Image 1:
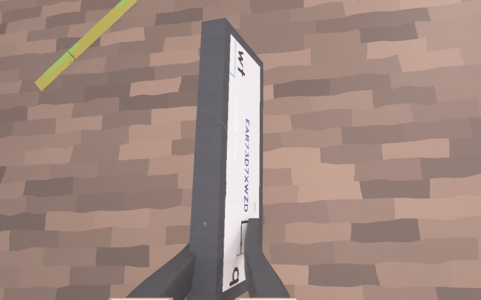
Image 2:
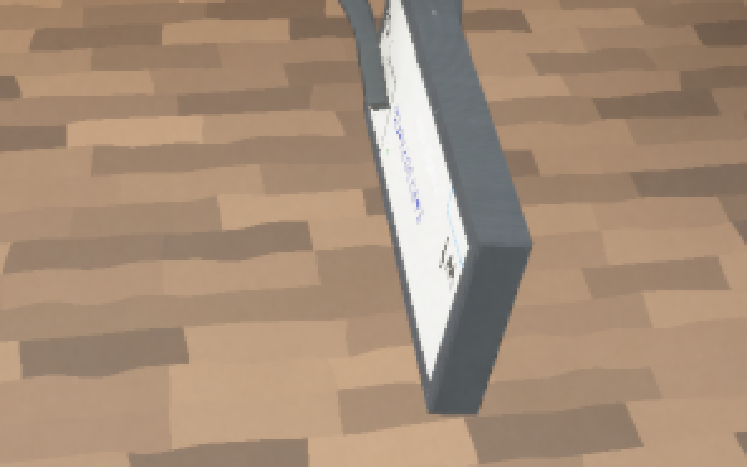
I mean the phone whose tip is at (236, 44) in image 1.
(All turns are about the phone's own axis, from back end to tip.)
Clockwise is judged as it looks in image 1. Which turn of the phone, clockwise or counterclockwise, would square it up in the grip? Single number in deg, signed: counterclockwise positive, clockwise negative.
-17
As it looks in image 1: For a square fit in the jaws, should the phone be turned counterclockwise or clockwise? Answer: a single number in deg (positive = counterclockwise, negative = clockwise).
-17
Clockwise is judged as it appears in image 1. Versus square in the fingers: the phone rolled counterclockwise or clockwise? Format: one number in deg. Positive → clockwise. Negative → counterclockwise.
-17
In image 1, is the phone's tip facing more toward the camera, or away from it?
away
